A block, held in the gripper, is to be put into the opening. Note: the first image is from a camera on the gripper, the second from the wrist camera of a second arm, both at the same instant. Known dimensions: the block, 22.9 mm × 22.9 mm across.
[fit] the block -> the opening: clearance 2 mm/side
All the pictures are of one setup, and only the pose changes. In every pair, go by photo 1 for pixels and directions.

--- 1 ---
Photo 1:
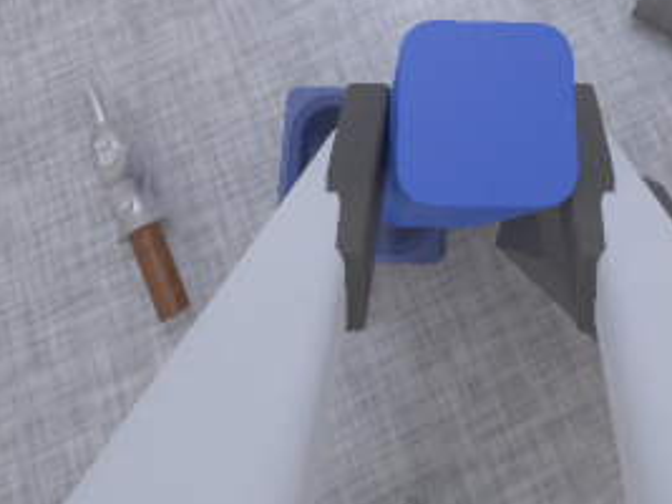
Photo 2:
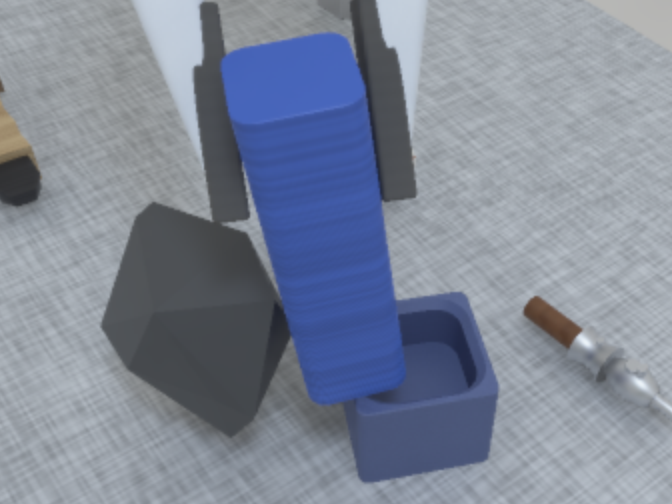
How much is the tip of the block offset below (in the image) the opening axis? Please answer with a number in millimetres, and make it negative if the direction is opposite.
-1.0
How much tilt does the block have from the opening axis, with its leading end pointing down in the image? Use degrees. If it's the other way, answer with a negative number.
0
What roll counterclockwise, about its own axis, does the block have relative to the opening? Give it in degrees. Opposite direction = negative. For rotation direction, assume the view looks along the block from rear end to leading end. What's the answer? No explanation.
1
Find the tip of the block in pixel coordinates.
(438, 166)
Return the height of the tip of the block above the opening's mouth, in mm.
1.4 mm

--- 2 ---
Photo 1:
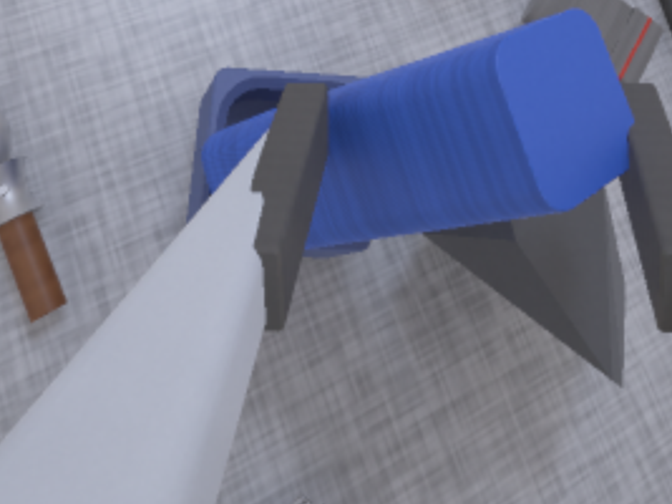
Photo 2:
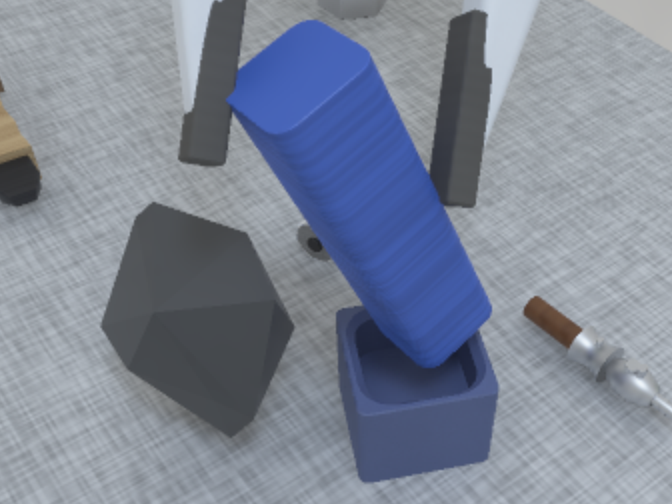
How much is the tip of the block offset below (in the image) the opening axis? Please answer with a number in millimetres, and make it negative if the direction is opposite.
4.7
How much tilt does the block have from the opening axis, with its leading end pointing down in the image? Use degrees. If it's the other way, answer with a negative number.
2
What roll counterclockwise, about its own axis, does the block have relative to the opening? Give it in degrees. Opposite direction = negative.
26
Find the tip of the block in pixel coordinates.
(265, 178)
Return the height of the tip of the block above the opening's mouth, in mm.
5.1 mm

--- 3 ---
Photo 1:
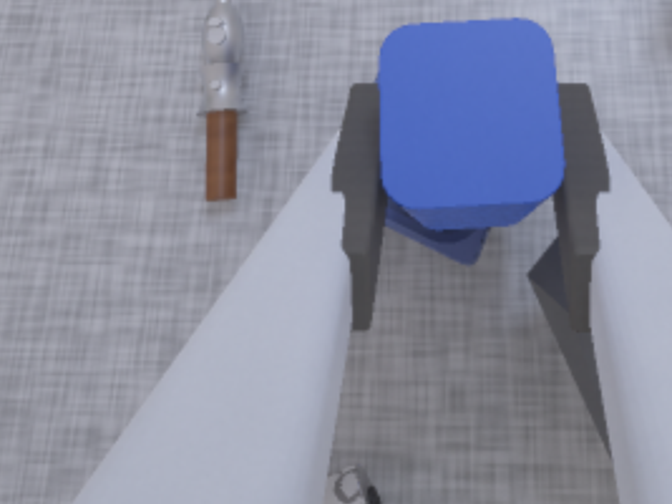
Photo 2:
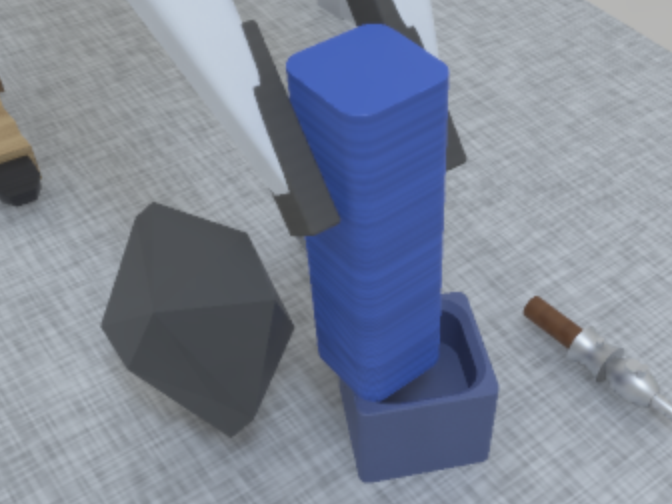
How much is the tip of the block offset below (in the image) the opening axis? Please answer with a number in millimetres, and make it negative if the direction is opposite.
3.5
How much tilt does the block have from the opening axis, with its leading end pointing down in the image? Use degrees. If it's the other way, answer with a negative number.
0
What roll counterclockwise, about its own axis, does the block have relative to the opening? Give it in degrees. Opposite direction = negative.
27
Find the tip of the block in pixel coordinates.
(469, 167)
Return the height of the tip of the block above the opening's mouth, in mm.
0.8 mm

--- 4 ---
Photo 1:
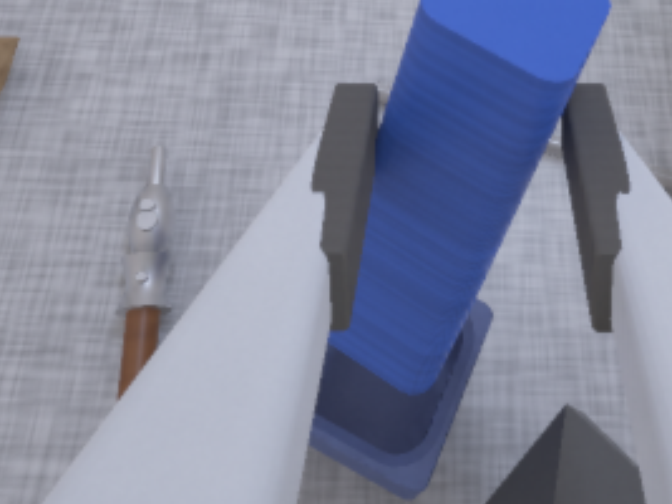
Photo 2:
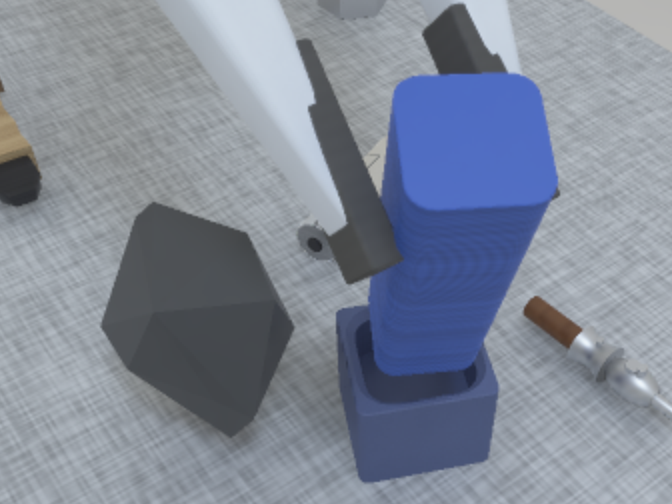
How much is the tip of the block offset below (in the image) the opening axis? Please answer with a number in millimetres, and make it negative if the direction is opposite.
-4.6
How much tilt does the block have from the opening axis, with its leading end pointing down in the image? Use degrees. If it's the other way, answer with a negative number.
19
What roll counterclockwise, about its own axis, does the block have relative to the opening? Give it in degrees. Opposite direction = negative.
-5
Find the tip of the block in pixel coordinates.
(396, 313)
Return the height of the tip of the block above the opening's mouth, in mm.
14.2 mm

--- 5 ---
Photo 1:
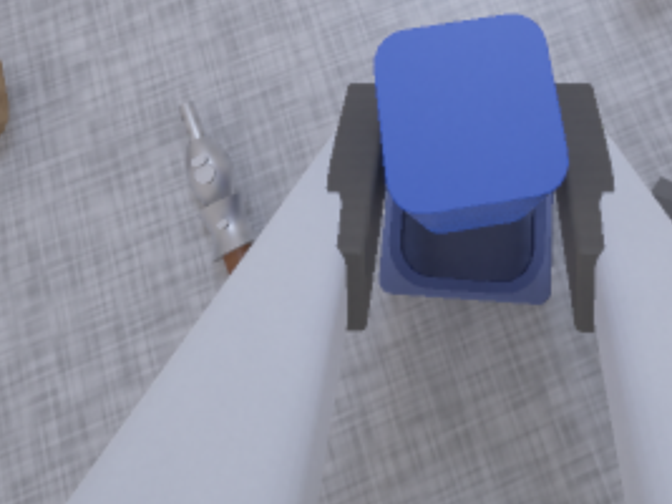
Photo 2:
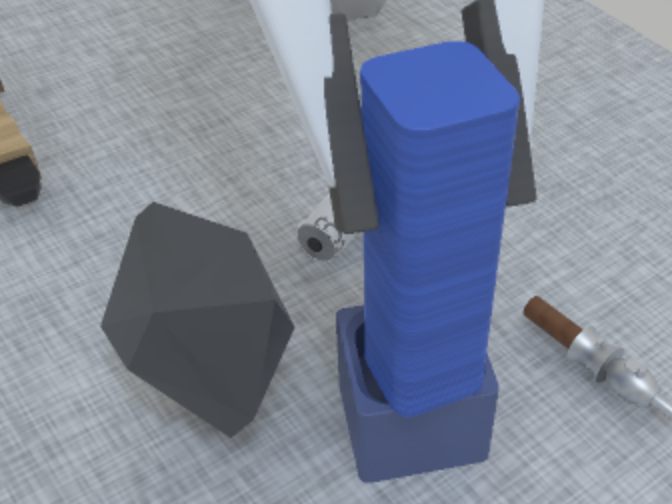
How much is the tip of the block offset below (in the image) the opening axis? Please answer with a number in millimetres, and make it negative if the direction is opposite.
-7.3
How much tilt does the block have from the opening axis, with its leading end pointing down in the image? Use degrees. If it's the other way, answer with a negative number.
0
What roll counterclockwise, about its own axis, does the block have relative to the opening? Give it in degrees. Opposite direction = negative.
12
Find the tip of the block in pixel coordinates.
(469, 167)
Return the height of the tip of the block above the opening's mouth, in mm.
0.9 mm
